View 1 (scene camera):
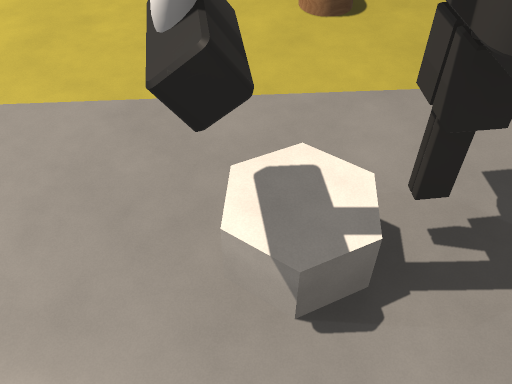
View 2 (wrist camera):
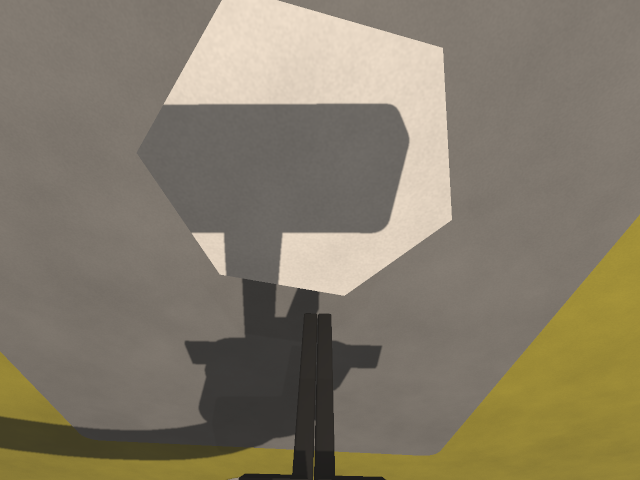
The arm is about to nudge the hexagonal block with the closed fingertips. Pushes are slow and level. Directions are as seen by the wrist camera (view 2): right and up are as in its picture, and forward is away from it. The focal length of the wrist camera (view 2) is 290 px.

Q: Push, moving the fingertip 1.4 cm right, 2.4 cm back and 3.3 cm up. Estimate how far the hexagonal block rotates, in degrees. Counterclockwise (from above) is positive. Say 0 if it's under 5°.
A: 22

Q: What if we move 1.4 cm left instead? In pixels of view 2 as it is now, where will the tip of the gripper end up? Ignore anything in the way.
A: (279, 326)

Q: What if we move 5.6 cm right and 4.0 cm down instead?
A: (468, 434)

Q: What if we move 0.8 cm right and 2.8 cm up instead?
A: (337, 249)

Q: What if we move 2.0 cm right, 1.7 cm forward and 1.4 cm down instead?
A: (365, 347)

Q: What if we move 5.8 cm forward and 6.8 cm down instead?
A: (318, 416)
